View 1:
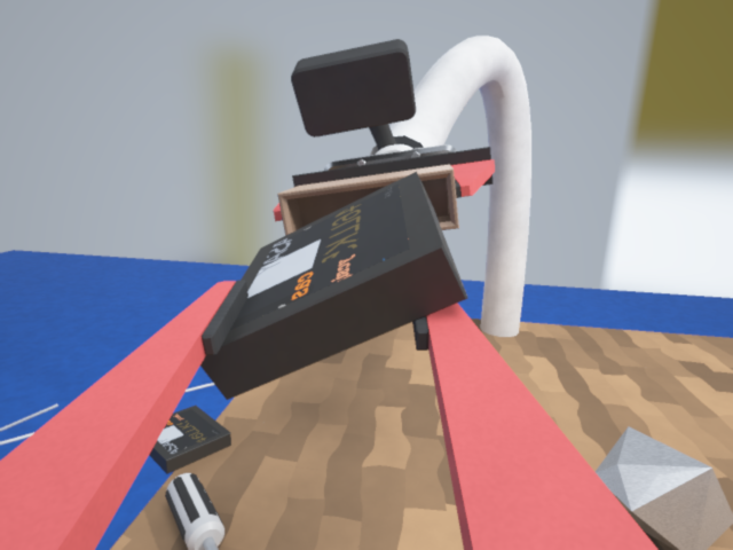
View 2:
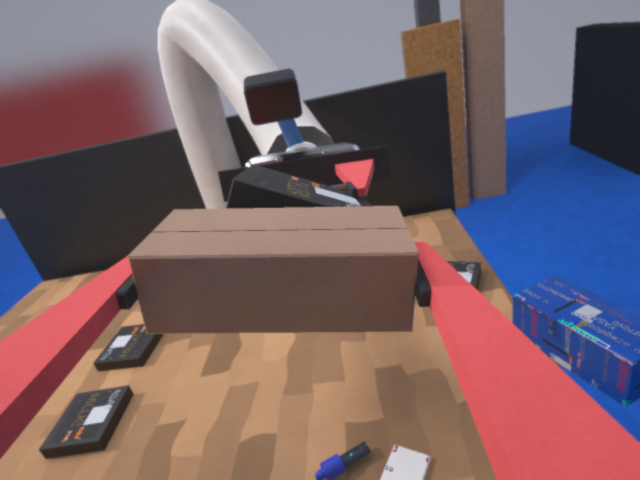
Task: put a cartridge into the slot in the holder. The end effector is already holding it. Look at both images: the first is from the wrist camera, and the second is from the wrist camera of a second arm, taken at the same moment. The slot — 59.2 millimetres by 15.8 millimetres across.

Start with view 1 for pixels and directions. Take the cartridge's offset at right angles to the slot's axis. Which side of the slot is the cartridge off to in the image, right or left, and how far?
Left, 4.5 mm

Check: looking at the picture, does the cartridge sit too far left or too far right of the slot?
Too far left

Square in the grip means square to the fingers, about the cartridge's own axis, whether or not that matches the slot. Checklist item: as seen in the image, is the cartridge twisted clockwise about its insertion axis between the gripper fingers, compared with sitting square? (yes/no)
No

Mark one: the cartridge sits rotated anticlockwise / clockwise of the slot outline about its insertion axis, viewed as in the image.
anticlockwise

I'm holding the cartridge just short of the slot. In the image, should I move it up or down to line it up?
up

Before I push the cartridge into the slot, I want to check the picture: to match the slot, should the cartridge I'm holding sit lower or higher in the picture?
higher

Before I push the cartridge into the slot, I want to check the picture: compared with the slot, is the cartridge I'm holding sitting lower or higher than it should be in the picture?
lower

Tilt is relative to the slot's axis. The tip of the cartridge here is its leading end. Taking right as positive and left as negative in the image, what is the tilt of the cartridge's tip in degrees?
-6°

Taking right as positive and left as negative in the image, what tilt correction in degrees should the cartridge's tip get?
6°

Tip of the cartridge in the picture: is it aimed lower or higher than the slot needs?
higher

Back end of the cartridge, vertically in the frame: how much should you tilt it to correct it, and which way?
8°, up
